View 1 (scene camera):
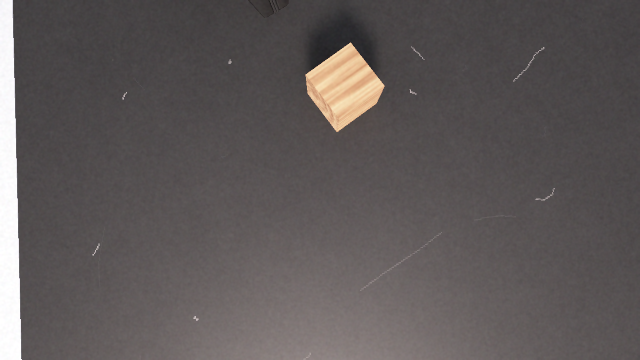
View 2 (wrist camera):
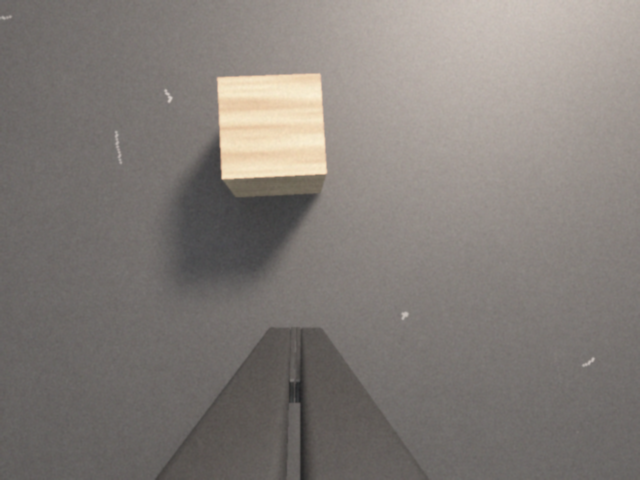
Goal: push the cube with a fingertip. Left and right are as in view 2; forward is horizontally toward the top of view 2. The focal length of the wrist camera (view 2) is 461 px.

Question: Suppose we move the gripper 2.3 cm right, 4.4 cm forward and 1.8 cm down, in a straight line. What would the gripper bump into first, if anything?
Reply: The table
